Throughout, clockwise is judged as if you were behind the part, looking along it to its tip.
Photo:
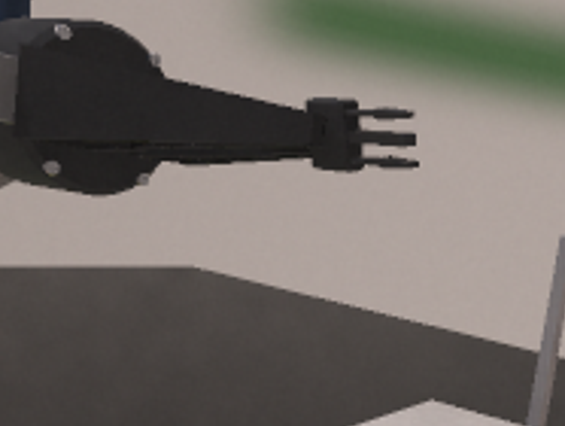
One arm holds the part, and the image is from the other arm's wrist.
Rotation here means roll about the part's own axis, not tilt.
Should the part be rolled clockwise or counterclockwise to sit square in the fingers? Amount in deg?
counterclockwise, 16°
